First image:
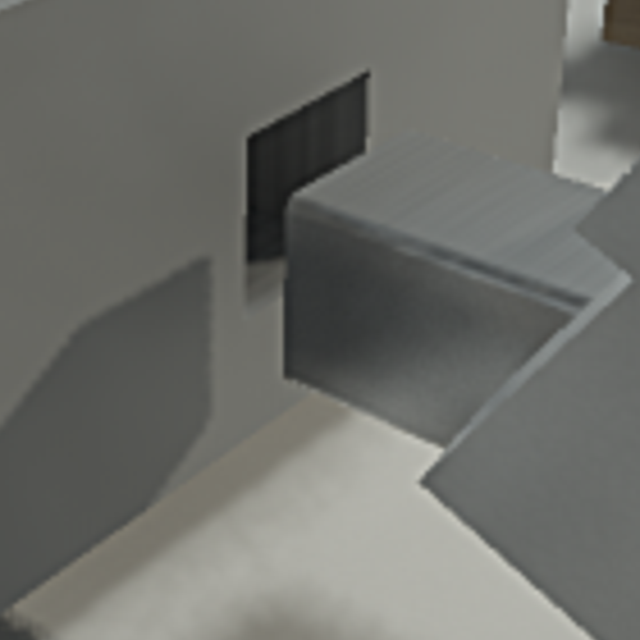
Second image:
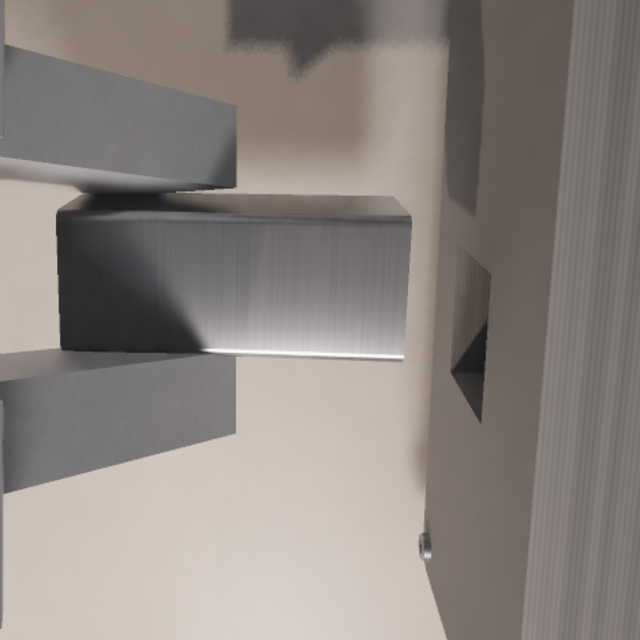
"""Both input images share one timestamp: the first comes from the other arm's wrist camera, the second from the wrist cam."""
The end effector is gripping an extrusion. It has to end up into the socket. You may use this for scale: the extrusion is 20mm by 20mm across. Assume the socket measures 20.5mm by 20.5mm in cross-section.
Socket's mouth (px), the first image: x=307, y=194
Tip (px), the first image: x=348, y=254
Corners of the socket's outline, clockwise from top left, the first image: x=246, y=137, x=369, y=69, x=362, y=244, x=245, y=320
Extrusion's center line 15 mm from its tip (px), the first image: x=488, y=306
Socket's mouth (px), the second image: x=468, y=328
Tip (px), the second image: x=397, y=274
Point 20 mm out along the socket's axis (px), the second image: x=326, y=325
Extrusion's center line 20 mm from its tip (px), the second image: x=255, y=271
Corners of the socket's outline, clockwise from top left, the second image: x=457, y=243, x=491, y=274, x=481, y=424, x=450, y=372
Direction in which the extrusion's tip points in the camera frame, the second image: [0.99, 0.02, -0.10]
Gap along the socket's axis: 10.2 mm
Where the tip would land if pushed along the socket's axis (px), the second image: x=471, y=275
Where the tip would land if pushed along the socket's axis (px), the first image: x=261, y=223
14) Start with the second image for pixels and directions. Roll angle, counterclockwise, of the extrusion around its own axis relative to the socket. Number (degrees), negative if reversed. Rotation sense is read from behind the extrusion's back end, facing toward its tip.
0
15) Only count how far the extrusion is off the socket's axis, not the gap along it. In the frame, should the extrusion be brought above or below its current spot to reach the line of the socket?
Below
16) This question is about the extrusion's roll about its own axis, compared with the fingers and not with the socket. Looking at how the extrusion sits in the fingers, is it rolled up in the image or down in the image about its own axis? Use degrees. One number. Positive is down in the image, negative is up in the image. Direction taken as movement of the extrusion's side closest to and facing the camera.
13
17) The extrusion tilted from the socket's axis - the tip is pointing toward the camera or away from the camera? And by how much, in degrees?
0°
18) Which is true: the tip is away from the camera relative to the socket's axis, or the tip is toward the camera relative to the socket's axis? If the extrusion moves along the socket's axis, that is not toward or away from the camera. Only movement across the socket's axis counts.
Toward
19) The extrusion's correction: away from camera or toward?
Away from the camera.
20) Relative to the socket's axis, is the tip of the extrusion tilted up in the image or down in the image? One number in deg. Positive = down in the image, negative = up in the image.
1
